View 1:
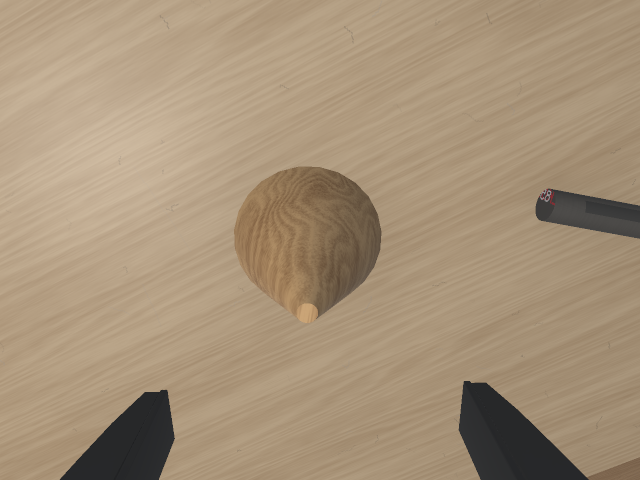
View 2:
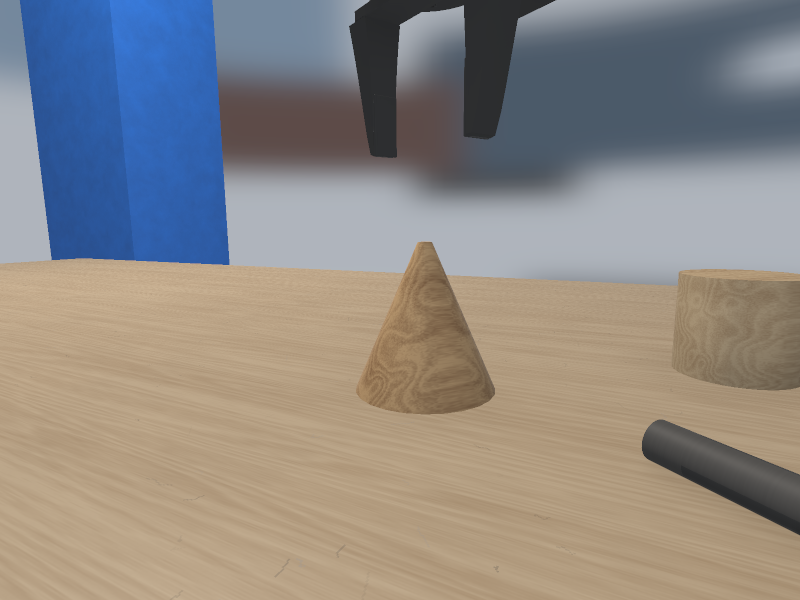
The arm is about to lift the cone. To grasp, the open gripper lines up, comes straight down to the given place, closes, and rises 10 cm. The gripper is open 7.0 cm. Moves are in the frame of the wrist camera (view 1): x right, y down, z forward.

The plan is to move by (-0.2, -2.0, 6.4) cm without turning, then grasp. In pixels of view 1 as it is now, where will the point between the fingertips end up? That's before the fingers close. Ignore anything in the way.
(313, 295)

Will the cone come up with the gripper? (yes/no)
yes
